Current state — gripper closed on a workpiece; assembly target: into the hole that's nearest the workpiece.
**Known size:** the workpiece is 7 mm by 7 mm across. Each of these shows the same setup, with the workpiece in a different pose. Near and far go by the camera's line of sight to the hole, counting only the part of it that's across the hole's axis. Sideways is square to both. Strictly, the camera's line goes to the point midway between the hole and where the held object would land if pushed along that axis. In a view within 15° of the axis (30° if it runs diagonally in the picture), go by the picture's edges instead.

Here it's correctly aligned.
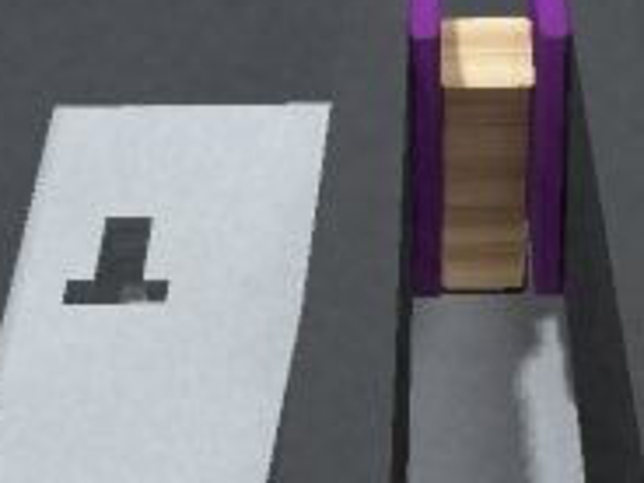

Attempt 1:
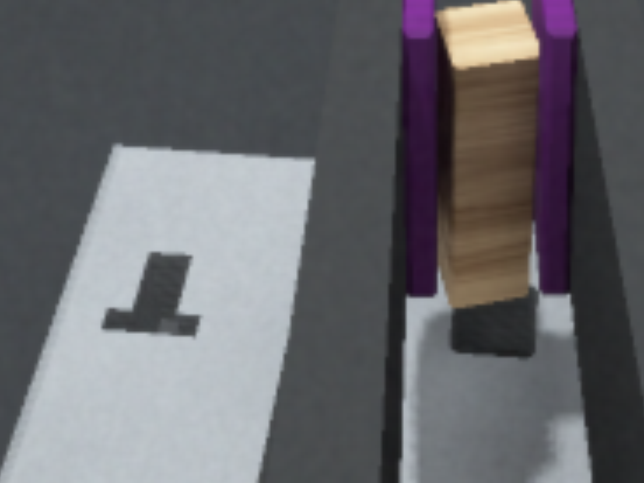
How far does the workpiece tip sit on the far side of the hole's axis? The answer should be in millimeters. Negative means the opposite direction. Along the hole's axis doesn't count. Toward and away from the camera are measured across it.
-4
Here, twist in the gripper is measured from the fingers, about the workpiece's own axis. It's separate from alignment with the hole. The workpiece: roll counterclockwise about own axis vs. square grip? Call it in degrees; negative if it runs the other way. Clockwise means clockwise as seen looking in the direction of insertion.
+12
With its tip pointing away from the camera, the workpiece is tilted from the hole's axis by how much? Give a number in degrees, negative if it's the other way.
-5
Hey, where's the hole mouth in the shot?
[494, 318]
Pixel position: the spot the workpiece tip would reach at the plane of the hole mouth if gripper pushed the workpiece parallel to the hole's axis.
[478, 353]
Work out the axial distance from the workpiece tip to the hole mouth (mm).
12

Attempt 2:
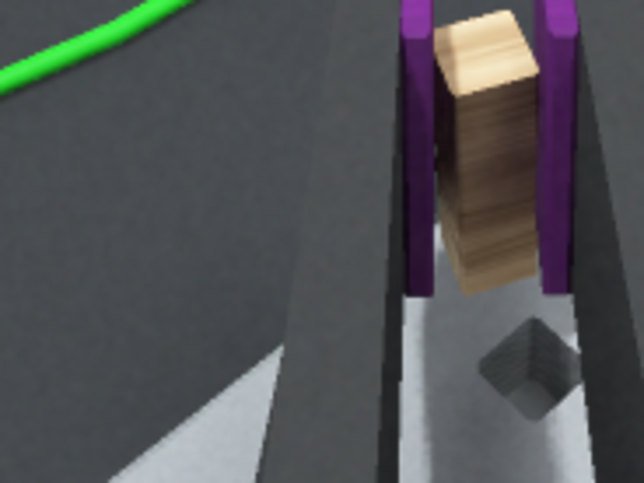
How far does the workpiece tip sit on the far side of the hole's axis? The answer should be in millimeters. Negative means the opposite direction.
+4
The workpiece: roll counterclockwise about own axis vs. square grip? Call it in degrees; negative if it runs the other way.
+17
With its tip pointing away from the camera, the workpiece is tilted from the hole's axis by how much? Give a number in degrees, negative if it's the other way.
0
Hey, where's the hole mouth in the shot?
[534, 368]
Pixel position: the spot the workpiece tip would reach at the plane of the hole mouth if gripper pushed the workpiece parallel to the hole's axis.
[487, 326]
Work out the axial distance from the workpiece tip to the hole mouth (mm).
12

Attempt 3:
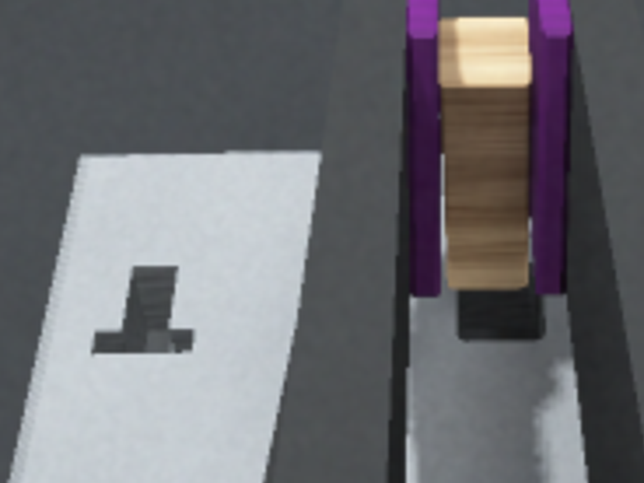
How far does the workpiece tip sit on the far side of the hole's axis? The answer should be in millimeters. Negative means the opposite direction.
+1
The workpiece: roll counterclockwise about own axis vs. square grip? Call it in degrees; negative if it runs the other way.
0
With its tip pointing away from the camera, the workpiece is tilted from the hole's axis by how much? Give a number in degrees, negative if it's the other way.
0
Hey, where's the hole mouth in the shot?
[500, 301]
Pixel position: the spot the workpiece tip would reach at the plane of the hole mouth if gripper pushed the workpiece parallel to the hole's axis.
[486, 294]
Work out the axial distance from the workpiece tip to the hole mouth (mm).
6

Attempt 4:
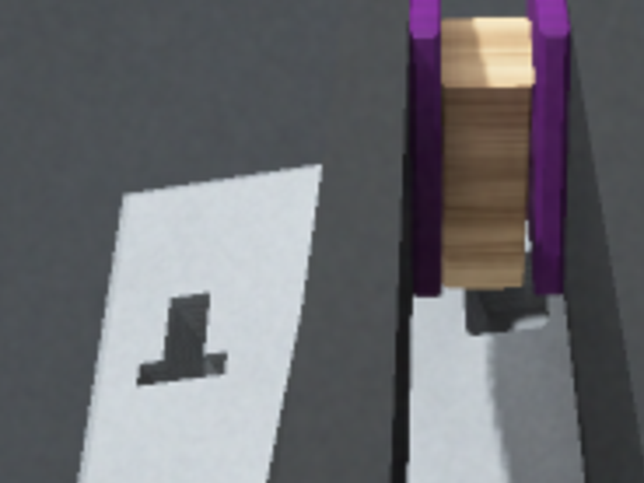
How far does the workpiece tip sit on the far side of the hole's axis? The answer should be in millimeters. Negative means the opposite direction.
-2
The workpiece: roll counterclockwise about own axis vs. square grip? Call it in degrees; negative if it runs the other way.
0
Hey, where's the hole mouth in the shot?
[505, 292]
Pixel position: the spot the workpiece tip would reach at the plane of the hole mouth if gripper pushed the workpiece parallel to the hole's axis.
[508, 314]
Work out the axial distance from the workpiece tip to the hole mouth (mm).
11

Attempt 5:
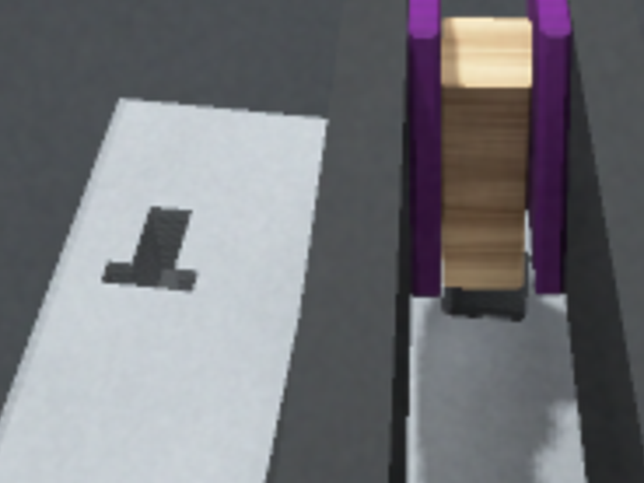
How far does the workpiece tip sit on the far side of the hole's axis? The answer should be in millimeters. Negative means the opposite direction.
-4
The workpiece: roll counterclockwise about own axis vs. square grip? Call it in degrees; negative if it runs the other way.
-2
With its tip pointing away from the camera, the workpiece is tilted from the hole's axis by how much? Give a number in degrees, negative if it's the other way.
0
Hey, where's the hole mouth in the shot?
[486, 281]
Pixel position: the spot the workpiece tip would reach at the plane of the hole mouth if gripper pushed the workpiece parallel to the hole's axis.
[481, 318]
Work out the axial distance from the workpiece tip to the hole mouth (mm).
10

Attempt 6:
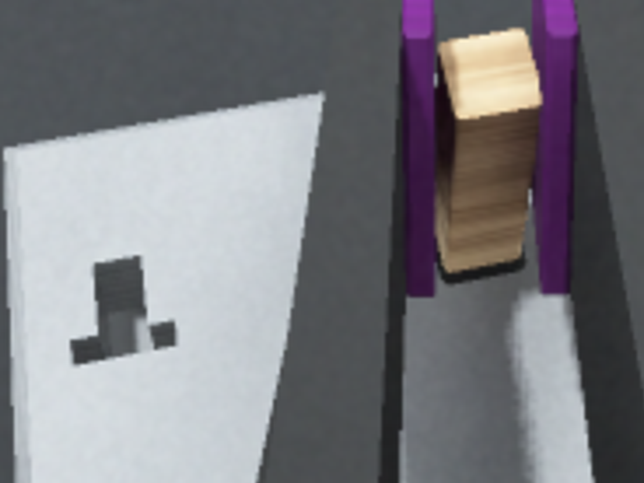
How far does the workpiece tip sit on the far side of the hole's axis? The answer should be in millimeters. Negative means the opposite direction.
0
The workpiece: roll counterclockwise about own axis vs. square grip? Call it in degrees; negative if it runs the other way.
+12
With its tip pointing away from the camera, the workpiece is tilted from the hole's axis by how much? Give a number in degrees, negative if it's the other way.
0
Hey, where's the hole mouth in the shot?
[475, 237]
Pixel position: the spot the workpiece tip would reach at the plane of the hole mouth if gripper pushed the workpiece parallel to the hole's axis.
[474, 236]
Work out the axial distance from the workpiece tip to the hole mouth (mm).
1

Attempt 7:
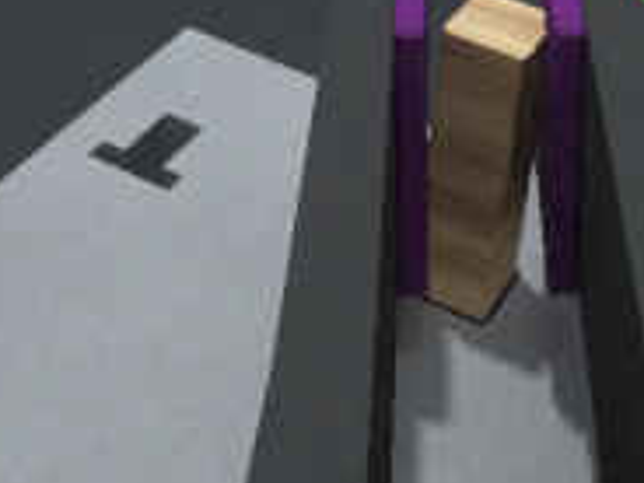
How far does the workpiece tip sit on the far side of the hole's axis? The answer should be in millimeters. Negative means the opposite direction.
0
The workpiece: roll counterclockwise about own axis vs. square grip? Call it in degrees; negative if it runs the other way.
-27
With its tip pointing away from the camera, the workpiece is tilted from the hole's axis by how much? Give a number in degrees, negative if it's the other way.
0
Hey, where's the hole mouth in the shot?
[463, 279]
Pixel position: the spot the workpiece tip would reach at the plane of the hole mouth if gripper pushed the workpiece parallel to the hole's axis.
[463, 280]
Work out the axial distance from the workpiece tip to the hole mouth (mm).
0
